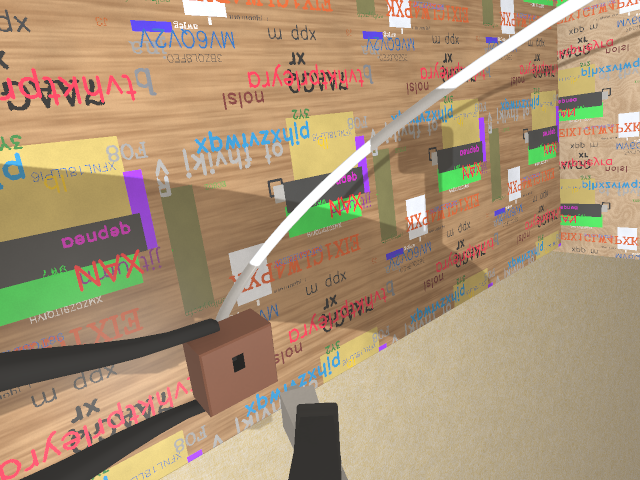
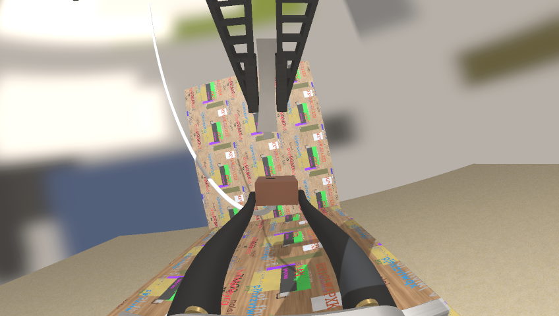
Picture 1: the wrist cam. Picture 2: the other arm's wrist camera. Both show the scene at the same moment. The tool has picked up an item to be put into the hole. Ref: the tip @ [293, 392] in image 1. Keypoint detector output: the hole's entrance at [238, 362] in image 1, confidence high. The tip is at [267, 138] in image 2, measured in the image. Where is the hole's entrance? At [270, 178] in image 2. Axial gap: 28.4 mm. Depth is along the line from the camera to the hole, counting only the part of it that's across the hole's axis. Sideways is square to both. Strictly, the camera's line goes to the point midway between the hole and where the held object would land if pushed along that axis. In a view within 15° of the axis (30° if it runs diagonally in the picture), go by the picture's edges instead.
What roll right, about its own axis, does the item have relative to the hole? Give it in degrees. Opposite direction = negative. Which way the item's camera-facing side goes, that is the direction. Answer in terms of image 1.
0
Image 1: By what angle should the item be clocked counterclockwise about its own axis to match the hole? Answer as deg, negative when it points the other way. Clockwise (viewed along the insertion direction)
0
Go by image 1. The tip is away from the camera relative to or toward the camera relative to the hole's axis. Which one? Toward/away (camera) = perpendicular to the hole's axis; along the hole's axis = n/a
Away
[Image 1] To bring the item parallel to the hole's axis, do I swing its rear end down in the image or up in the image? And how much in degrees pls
Up, 19°
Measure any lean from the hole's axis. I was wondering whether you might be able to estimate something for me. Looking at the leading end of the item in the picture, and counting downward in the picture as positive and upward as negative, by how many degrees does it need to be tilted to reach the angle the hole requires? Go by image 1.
+19°
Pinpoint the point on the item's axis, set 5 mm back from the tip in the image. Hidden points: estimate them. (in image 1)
[297, 402]
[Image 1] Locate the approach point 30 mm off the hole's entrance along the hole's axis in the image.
[284, 404]
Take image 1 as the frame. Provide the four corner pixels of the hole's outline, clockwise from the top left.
[232, 358], [243, 352], [245, 367], [234, 372]
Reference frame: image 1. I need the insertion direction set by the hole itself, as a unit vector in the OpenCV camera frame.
[-0.62, -0.26, 0.74]
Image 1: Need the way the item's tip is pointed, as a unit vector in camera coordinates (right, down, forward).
[-0.30, -0.37, 0.88]
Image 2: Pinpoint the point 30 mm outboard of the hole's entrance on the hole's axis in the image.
[269, 135]
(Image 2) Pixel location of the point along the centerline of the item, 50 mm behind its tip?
[267, 67]
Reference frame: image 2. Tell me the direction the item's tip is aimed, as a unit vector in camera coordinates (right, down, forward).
[-0.01, 0.92, 0.39]
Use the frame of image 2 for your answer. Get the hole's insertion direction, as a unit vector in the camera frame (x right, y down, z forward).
[0.04, 1.00, 0.04]
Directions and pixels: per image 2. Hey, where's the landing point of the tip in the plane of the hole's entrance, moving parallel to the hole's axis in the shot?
[269, 177]
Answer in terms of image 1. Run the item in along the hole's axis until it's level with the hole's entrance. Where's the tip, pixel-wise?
[249, 354]
